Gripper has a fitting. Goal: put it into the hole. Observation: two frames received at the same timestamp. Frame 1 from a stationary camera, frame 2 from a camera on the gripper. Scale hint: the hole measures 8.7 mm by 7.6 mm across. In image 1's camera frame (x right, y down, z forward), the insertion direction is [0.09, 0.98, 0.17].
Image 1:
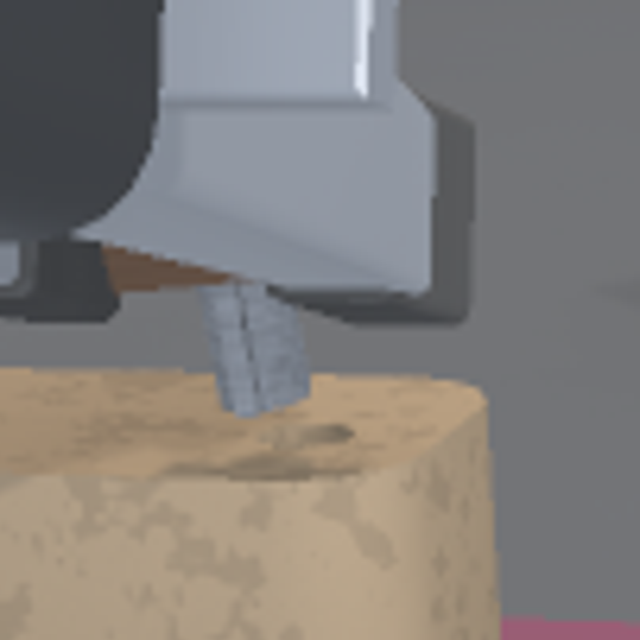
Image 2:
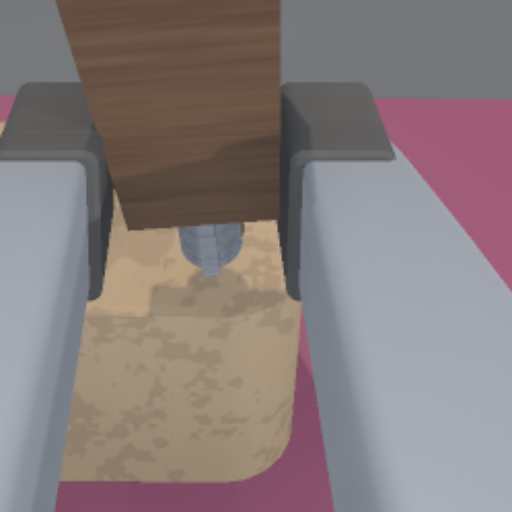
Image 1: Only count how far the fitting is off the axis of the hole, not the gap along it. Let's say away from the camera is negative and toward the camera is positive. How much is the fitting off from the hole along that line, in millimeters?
+6.9 mm
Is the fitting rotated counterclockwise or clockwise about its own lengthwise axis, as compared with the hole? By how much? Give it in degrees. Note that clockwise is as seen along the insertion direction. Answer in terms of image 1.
counterclockwise, 1°
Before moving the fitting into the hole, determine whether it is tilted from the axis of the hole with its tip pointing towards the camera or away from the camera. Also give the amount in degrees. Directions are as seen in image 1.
away, 2°
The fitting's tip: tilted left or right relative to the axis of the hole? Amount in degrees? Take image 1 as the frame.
right, 7°
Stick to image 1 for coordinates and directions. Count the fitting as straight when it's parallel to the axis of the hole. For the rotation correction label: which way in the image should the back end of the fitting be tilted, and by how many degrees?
Right, 7°
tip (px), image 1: (266, 399)
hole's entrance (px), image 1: (306, 434)
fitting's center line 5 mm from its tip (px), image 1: (254, 337)
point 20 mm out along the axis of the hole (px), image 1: (289, 183)
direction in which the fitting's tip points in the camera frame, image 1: [0.21, 0.96, 0.18]
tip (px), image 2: (211, 245)
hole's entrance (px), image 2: (214, 227)
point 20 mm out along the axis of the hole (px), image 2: (215, 102)
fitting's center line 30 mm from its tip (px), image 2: (184, 53)
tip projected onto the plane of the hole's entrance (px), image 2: (211, 272)
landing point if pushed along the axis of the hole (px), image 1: (270, 458)
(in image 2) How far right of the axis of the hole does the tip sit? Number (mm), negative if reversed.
-0.2
